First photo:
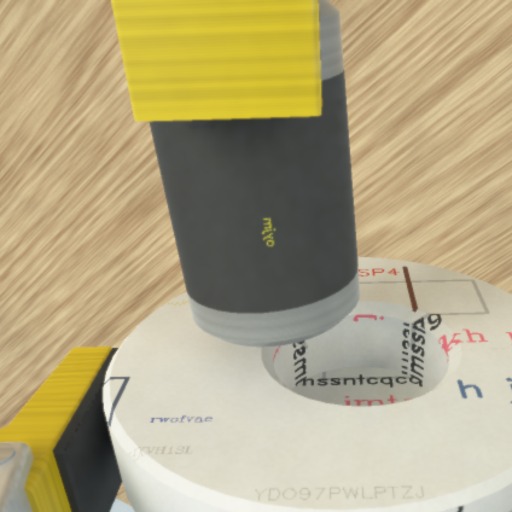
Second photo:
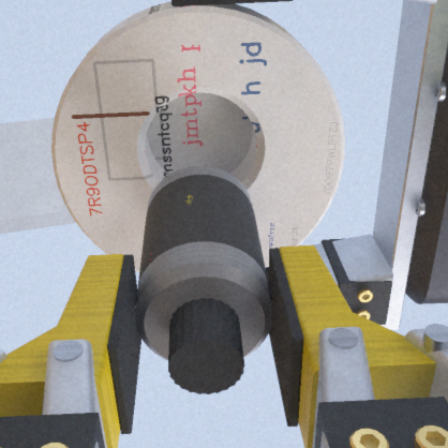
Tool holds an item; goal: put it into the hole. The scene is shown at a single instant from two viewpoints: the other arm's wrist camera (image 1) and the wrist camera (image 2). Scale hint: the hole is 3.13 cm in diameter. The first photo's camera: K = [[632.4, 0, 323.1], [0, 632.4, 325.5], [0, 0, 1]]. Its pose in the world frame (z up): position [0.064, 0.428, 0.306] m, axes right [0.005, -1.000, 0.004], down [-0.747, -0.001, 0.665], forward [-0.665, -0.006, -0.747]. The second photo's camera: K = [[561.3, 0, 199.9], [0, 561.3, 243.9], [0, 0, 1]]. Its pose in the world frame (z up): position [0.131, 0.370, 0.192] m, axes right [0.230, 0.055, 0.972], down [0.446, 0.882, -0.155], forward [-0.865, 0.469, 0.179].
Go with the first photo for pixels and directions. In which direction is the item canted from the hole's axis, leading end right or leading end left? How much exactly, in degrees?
Right, 3°

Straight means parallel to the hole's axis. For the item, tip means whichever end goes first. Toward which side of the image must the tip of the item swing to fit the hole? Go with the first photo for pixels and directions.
Left

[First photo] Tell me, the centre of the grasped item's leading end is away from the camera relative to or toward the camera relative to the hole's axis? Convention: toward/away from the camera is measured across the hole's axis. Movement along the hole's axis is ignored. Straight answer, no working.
Away
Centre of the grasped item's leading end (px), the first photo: (277, 309)
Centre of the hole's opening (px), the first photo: (360, 346)
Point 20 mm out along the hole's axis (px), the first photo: (360, 241)
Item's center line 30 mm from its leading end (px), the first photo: (252, 134)
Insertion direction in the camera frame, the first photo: [0.03, 0.87, 0.49]
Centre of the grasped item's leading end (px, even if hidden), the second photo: (199, 210)
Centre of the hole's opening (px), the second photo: (201, 151)
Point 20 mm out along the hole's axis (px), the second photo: (203, 180)
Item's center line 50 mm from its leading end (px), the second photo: (205, 334)
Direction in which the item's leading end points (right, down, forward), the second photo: [-0.02, -0.55, 0.83]
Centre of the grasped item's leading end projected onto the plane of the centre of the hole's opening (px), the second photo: (199, 199)
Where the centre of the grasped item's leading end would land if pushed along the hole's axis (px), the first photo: (280, 345)
